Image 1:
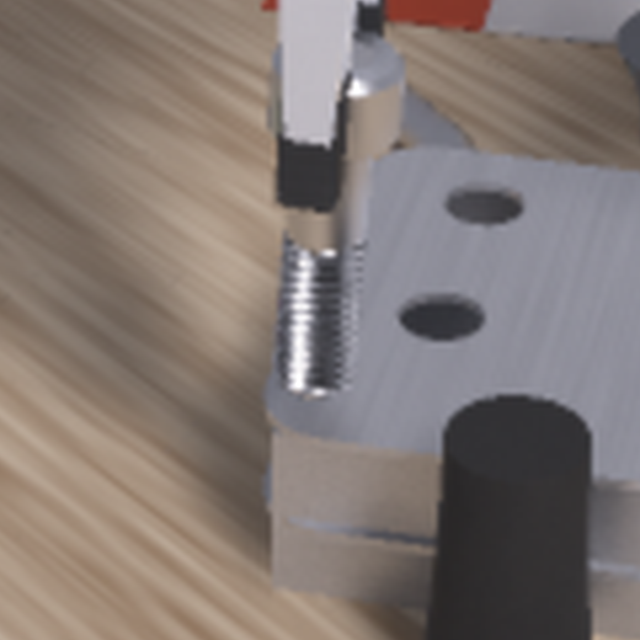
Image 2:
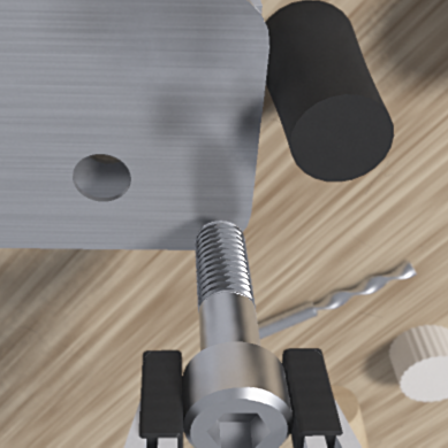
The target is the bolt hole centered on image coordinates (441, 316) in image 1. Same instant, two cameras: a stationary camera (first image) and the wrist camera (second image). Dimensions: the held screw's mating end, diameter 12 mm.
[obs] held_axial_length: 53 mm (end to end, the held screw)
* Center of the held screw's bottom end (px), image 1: (312, 375)
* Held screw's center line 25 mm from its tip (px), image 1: (325, 229)
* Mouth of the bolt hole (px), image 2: (101, 178)
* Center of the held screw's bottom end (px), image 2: (219, 239)
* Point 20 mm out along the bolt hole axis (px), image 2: (93, 234)
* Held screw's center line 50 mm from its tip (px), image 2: (237, 415)
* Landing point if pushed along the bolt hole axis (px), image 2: (218, 225)
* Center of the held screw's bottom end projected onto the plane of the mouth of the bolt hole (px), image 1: (312, 406)
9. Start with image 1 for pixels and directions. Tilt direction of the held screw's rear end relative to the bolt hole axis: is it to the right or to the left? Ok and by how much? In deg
Right, 3 deg
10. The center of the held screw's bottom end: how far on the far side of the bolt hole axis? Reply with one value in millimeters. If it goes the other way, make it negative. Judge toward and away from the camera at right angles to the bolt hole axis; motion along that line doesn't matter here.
-24
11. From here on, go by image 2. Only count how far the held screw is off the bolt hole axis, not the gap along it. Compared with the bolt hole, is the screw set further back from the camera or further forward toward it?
Further back
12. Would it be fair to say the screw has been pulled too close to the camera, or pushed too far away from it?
pushed
